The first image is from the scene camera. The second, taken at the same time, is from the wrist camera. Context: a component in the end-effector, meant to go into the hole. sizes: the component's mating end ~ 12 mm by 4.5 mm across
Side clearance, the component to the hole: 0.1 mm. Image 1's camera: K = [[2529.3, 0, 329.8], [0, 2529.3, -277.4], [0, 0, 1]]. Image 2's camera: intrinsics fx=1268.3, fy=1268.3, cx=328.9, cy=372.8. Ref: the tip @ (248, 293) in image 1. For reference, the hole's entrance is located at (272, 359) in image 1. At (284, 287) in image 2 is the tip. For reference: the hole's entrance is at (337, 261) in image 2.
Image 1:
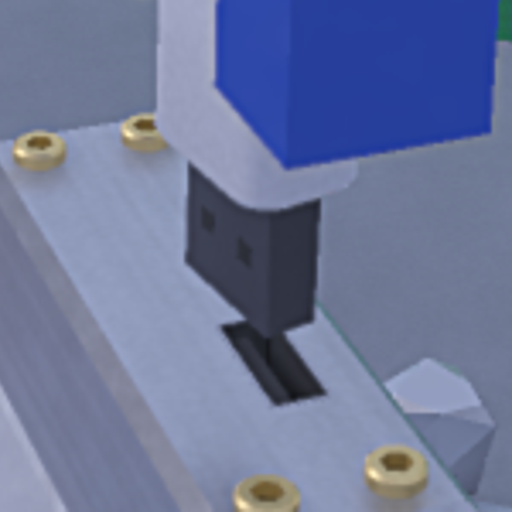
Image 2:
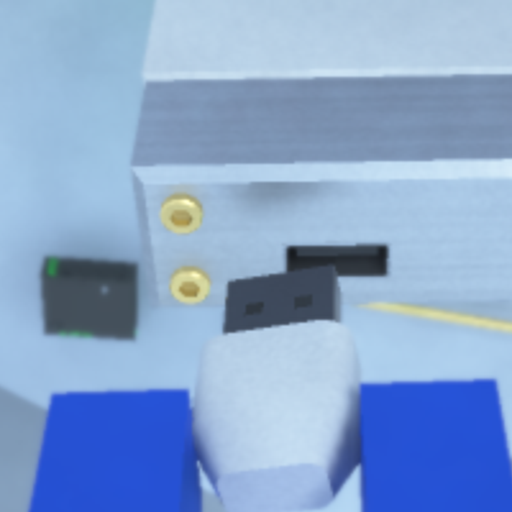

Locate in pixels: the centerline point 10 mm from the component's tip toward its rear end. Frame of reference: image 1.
(253, 178)
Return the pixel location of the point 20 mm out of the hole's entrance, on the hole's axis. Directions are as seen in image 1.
(280, 138)
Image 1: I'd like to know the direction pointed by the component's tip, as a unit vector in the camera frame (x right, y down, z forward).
[-0.05, 0.94, 0.34]
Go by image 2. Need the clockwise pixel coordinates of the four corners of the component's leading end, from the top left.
(226, 279), (334, 263), (342, 294), (236, 310)
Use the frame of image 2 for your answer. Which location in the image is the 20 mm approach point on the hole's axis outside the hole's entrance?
(339, 376)
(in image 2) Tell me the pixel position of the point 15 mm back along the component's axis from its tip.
(280, 380)
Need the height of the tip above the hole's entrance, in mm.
10.5
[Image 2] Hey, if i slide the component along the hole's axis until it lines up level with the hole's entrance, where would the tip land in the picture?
(285, 229)
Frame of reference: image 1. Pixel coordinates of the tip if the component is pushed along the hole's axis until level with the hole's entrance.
(244, 412)
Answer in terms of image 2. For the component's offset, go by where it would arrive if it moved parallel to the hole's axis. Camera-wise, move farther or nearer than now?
Farther
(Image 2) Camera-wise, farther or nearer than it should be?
Nearer
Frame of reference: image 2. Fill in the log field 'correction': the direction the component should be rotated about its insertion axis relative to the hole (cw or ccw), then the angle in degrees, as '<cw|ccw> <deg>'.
cw 10
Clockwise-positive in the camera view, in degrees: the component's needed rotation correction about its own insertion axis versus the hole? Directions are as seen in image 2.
10°
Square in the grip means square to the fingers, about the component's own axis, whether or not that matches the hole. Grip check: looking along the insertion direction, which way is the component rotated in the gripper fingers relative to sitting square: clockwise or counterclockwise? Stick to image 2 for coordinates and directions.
Counterclockwise
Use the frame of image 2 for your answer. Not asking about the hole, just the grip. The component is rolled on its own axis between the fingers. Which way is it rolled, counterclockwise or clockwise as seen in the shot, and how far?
Counterclockwise, 10°
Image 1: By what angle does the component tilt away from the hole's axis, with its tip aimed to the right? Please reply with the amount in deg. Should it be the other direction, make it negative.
0
